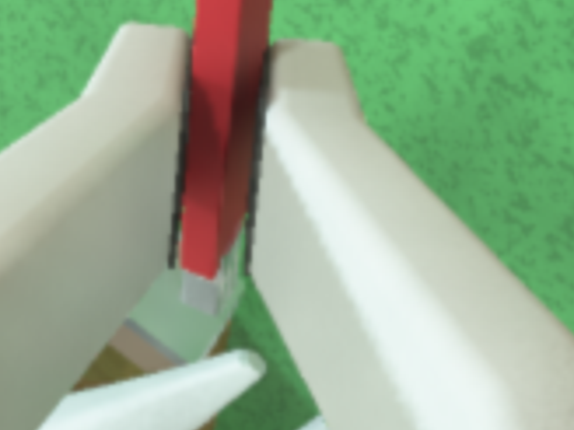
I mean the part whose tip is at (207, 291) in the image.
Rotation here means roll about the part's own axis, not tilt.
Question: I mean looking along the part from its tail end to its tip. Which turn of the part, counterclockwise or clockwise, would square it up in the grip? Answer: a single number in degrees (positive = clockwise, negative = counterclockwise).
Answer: -19.1

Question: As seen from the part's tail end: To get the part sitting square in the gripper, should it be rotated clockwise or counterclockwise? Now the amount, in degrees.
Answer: 19.1 degrees counterclockwise
